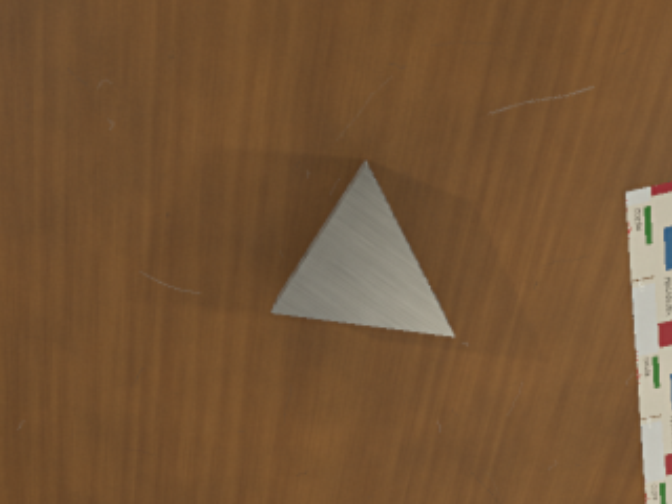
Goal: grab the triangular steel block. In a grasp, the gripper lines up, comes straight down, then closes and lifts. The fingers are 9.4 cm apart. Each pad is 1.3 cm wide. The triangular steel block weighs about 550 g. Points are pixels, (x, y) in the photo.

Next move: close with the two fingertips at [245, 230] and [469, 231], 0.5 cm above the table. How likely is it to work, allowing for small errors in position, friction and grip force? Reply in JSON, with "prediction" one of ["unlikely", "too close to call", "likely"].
{"prediction": "too close to call"}
